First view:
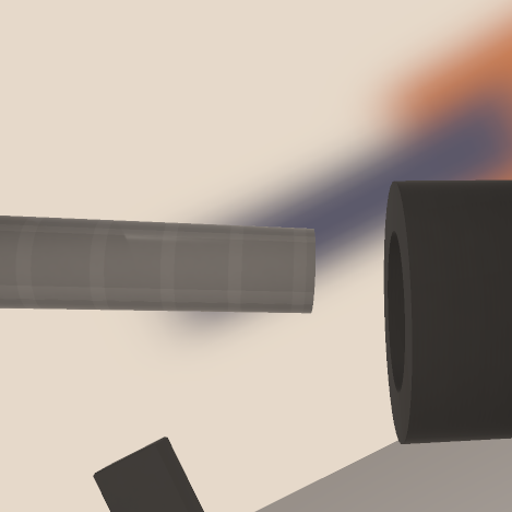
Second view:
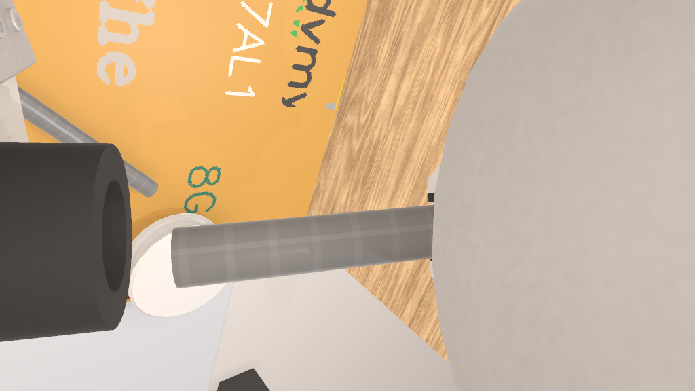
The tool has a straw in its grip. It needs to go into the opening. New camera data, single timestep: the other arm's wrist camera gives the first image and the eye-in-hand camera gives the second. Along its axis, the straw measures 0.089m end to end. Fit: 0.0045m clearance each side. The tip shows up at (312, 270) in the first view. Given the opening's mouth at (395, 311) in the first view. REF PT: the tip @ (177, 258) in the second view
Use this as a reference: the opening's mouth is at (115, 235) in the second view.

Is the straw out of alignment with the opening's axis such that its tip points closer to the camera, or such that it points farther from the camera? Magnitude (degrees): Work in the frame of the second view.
farther, 5°
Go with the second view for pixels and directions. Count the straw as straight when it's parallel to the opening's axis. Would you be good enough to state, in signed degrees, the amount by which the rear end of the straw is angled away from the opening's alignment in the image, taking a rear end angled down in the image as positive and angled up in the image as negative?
-3°
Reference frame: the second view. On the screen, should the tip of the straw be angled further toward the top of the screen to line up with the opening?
Yes
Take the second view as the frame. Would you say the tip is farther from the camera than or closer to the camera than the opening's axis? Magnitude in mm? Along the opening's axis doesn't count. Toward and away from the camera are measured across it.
closer, 3.1 mm
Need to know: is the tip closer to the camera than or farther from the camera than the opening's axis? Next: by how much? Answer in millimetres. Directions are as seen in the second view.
closer, 3.1 mm
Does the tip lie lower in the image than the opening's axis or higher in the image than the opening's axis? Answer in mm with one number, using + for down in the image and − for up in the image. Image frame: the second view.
4.4
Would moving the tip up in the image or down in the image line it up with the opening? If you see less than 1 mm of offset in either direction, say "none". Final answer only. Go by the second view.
up
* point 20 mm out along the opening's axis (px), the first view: (223, 316)
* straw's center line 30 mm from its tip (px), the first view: (40, 262)
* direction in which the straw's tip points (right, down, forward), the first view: [0.98, 0.03, 0.21]
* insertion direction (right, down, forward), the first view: [0.99, -0.02, 0.12]
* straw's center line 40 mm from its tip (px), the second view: (401, 234)
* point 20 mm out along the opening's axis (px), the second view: (237, 229)
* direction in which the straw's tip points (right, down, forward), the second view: [-0.97, 0.08, -0.22]
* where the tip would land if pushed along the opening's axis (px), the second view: (111, 262)
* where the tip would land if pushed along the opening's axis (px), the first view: (392, 269)
